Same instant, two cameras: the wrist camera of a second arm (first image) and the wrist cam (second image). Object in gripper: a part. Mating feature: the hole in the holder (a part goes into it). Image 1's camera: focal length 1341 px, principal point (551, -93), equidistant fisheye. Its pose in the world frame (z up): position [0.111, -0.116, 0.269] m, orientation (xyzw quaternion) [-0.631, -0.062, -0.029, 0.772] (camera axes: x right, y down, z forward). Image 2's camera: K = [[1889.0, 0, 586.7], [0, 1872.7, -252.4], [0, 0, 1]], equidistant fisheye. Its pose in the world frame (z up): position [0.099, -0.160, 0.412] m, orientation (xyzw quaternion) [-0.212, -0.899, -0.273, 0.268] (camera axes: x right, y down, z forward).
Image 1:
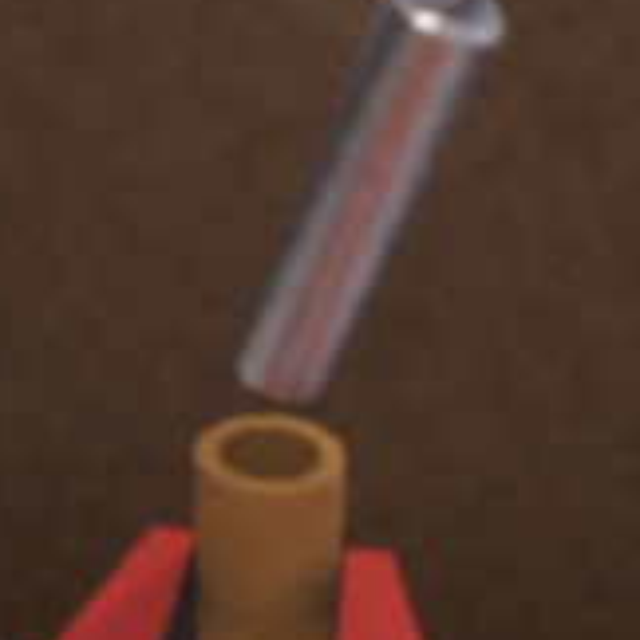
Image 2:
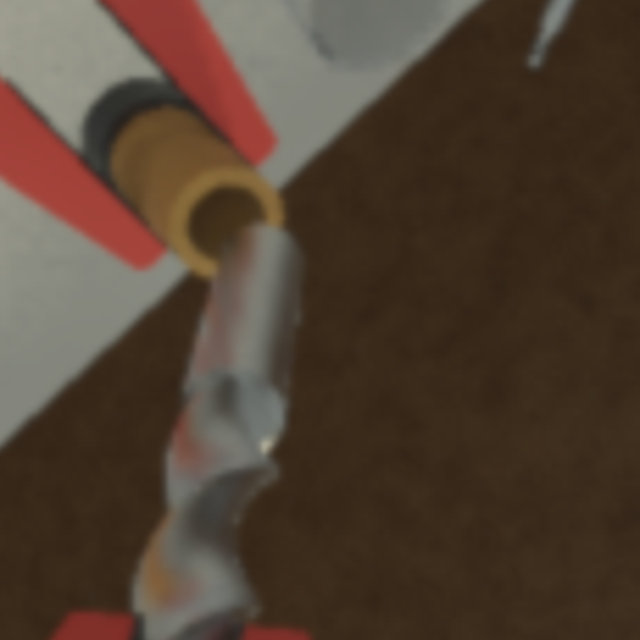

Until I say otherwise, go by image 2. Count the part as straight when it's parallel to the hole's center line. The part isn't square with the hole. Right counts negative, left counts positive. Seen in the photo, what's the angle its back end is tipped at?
24°
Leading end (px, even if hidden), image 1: (277, 368)
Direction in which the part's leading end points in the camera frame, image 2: [-0.10, -0.07, 0.99]
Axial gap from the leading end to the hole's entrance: 9 mm
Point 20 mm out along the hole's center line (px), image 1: (276, 292)
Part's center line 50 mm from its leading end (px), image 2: (231, 415)
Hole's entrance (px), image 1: (270, 453)
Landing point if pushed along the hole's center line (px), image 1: (275, 439)
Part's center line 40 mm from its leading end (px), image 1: (408, 89)
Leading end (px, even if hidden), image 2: (261, 261)
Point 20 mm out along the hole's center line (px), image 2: (277, 274)

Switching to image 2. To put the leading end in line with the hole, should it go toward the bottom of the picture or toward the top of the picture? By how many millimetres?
Up, 2 mm

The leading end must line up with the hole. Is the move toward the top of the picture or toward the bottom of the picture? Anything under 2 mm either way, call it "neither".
Up

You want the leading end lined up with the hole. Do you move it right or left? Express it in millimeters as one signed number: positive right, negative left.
-2

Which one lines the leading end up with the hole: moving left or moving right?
Left
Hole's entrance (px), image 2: (226, 223)
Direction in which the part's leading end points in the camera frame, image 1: [-0.41, 0.83, 0.38]
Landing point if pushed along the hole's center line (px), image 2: (238, 238)

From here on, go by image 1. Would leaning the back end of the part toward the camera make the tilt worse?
Yes

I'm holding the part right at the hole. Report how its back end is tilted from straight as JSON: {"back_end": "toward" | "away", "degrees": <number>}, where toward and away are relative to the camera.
{"back_end": "toward", "degrees": 18}
